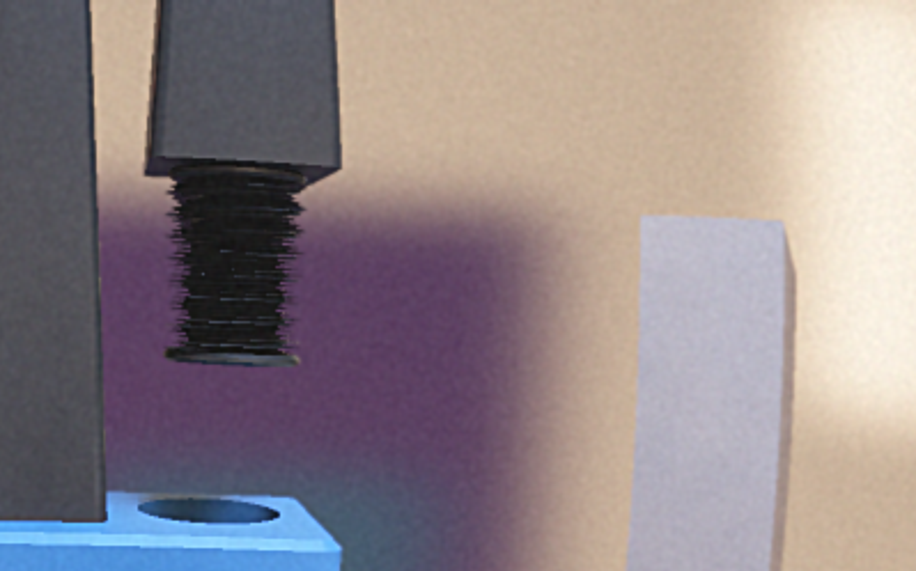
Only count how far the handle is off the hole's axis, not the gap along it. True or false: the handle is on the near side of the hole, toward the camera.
True

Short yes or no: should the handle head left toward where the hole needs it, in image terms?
Yes

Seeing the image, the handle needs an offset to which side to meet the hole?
The left

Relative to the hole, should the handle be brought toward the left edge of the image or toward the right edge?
It should be brought toward the left edge.
